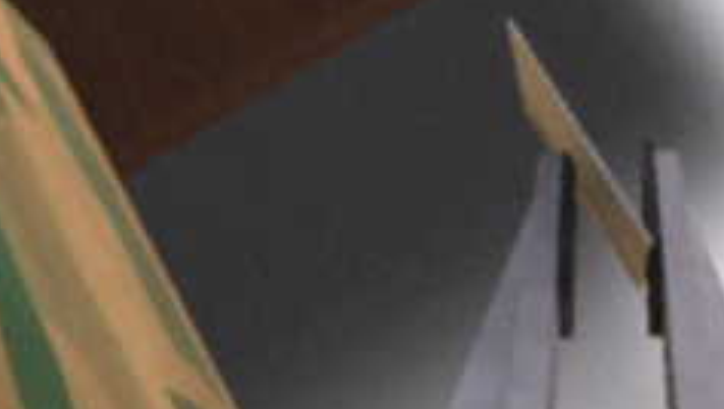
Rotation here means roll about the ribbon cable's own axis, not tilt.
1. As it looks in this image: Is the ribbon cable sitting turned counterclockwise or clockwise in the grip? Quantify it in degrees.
31.8° counterclockwise
